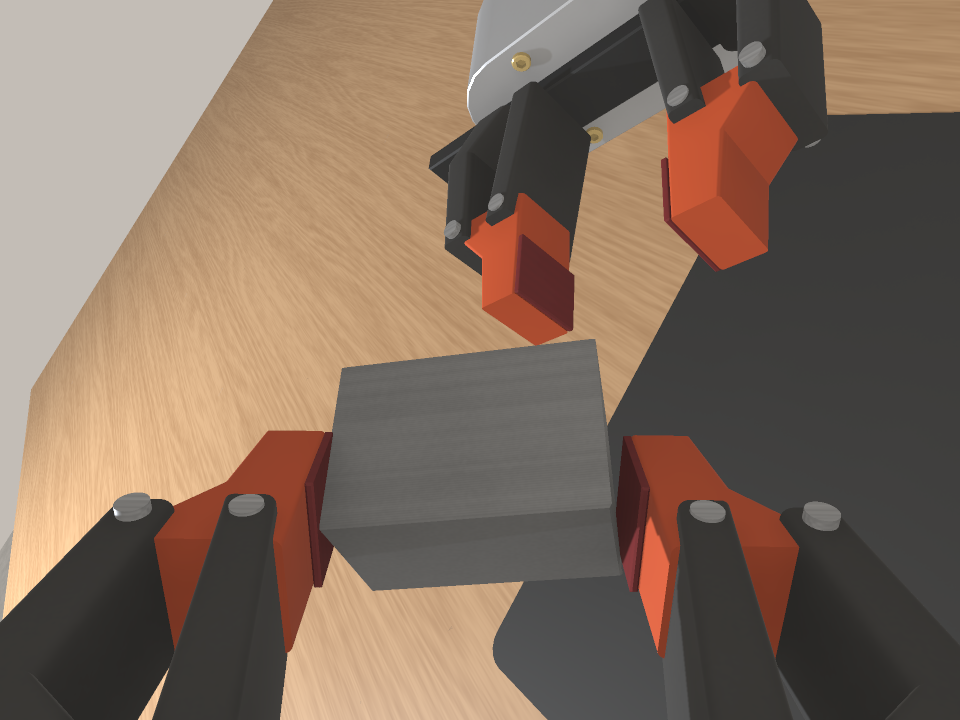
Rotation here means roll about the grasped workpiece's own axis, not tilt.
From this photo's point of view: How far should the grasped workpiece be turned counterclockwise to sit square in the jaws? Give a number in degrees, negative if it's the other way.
-12

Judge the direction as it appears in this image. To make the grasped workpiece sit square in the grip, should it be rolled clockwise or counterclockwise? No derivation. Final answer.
Clockwise

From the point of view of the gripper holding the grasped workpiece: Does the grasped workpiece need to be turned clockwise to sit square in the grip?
Yes
